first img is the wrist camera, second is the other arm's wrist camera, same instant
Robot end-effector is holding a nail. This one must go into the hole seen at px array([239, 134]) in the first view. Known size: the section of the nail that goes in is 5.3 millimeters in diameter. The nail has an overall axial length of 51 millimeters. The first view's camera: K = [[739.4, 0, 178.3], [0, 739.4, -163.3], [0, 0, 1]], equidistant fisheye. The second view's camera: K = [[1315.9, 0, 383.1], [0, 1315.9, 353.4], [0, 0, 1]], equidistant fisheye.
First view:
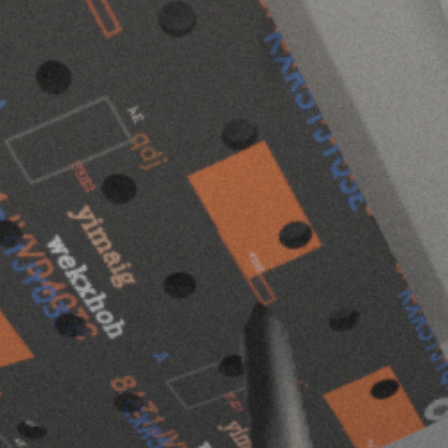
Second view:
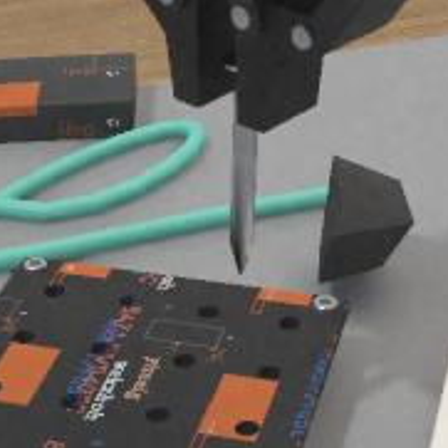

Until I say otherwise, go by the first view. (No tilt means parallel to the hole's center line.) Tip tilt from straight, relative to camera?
5° away from the camera.
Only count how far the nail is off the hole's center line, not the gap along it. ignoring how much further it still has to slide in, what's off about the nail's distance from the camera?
it's too far
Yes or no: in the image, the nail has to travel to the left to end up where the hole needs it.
No
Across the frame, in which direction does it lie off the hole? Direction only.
left
